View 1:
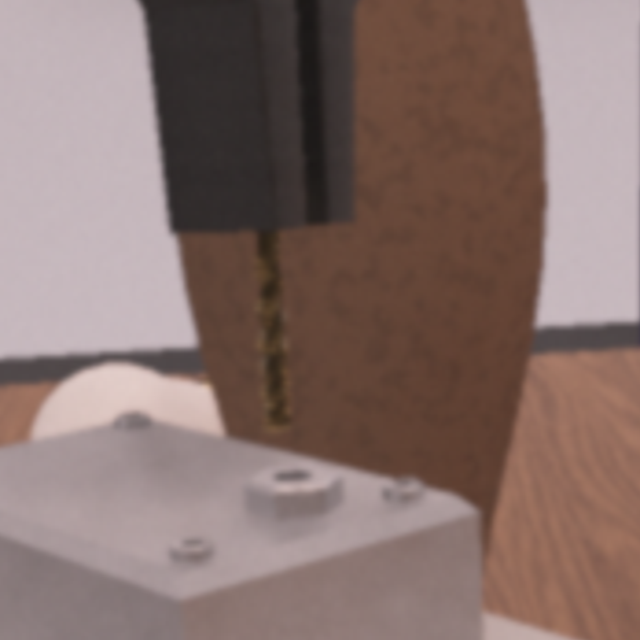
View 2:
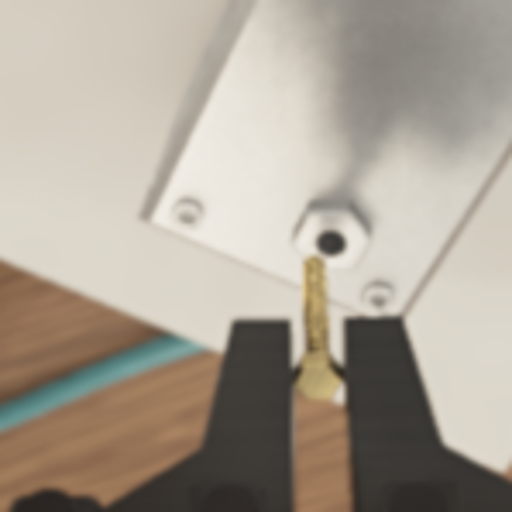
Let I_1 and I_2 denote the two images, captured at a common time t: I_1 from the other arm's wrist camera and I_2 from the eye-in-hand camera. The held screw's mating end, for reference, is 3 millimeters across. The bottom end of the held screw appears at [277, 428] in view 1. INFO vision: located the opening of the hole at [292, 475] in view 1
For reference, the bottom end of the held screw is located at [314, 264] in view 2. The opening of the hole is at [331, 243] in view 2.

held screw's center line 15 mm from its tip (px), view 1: [269, 271]
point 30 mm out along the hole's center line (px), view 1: [272, 164]
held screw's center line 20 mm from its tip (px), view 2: [317, 368]
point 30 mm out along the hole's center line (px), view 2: [312, 409]
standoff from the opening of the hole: 5.2 mm
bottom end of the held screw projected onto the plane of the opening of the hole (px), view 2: [317, 239]
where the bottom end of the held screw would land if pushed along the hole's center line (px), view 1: [281, 479]
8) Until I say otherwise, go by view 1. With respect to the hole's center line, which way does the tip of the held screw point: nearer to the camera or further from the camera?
nearer
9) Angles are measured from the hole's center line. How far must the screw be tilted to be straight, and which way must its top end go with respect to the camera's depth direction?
6 degrees, top end toward the camera
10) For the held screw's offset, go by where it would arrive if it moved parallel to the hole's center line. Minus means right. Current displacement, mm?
1.2 mm
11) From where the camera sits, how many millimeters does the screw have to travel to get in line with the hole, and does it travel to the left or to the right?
1.2 mm, to the right
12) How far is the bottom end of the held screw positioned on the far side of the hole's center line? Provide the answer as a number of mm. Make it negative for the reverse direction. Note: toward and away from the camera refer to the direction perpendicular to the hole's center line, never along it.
-1.3
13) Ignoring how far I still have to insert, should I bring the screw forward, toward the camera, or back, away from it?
I should bring it back.
